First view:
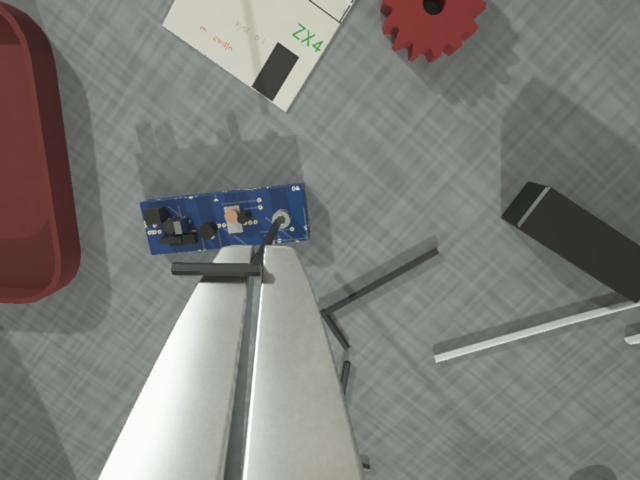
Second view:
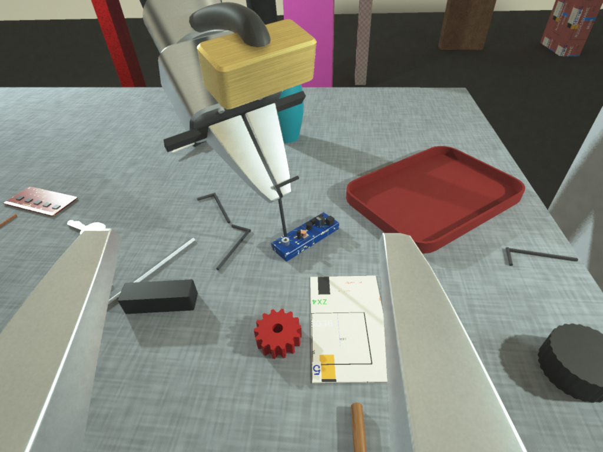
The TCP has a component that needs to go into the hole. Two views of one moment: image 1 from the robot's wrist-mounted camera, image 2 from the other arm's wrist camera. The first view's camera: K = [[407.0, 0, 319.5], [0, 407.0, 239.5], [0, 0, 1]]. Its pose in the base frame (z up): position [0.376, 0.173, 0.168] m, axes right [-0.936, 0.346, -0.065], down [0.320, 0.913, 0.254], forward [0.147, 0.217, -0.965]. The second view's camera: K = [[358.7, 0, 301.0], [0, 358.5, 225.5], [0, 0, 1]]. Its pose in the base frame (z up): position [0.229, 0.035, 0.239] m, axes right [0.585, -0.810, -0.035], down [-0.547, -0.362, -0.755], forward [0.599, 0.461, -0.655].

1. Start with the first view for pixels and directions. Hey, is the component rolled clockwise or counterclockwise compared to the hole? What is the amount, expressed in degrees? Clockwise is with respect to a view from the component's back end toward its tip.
Hard to tell from this view: somewhere between 13 degrees clockwise and 16 degrees counterclockwise. I'd look again from closer, or from another side.
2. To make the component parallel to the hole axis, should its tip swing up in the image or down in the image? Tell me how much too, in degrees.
0 degrees
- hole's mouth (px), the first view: [280, 220]
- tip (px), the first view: [277, 222]
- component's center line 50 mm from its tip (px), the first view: [257, 262]
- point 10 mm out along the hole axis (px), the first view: [276, 225]
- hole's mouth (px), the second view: [285, 239]
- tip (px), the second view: [285, 235]
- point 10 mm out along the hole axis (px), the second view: [284, 231]
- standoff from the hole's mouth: 4.6 mm
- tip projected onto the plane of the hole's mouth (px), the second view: [285, 239]
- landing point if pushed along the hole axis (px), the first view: [279, 219]
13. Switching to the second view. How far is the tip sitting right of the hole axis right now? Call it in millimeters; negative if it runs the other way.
0.5
